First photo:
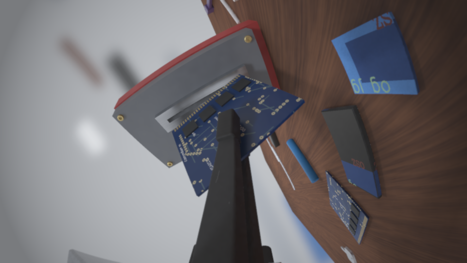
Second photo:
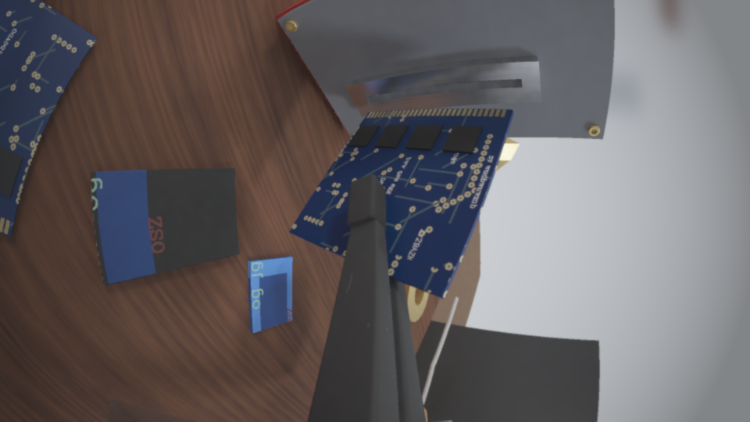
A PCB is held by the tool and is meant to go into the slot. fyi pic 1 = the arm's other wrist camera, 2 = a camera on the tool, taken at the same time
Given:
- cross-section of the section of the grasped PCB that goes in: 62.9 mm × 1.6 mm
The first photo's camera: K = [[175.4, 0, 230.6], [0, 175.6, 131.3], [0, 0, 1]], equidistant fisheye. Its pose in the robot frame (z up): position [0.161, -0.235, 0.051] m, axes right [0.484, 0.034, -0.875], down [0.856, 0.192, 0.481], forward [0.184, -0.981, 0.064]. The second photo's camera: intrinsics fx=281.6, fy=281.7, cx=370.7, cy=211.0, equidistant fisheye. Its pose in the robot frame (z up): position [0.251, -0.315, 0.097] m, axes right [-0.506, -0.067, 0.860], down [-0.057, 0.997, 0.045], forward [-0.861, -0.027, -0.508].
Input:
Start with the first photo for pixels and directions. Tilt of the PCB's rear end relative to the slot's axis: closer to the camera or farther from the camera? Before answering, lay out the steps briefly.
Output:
Leading end at (205, 102)
50 mm back along its center line: (240, 135)
If it were straight, that would be at (223, 153)
The difference has a component of 8.7 px closer to the camera
At about 1.49 px/mm, that's 8.7 / 1.49 = 5.8 mm
Its rear end leans asin(5.8 / 50) = 7° that way, so its leading end points farther from the camera
=> Closer

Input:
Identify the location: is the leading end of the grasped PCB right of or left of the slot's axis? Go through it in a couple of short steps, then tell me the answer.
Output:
Leading end at (205, 102), slot at (203, 100)
Gap along the axis ≈ 10.0 mm
Pushed straight in, it lands at (203, 96)
Its miss has a component of 1.7 px right
Scale that way ≈ 1.34 px/mm
Offset = 1.7 / 1.34 = 1.3 mm
=> Right

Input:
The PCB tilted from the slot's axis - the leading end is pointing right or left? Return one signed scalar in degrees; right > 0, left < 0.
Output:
-12

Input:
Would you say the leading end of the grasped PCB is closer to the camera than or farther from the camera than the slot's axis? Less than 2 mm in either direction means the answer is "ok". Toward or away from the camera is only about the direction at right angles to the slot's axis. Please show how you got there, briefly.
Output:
The first photo: leading end at (205, 102), slot at (203, 100)
The second photo: leading end at (431, 110), slot at (438, 89)
Let g be the gap along the axis, d the offset away from the first photo's camera, and s the offset to the right in the first photo
s ≈ 1.3 mm
In the first photo it looks 2.1 mm out along the axis: 0.49 g + 0.87 d - 0.01 s = 2.1
In the second photo it looks 8.4 mm out along the axis: 0.56 g - 0.8 d + 0.23 s = 8.4
Solving: g = 9.9 mm, d = -3.2 mm
=> Closer

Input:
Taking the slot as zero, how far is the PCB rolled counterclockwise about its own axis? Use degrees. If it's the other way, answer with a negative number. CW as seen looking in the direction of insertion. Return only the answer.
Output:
+5

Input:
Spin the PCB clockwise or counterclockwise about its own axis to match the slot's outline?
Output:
Clockwise
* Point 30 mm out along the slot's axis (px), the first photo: (210, 122)
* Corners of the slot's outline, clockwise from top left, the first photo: (166, 119), (240, 77), (242, 81), (169, 123)
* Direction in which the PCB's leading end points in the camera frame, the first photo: [-0.44, -0.44, 0.78]
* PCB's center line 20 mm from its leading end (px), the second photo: (409, 149)
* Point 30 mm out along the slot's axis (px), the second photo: (423, 139)
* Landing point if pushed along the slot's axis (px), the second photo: (435, 95)

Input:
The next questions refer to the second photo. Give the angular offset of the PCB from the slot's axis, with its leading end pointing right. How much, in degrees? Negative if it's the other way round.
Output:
+9

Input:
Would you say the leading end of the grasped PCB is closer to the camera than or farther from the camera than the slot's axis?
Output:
Farther

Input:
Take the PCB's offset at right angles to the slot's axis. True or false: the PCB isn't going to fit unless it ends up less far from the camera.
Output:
True
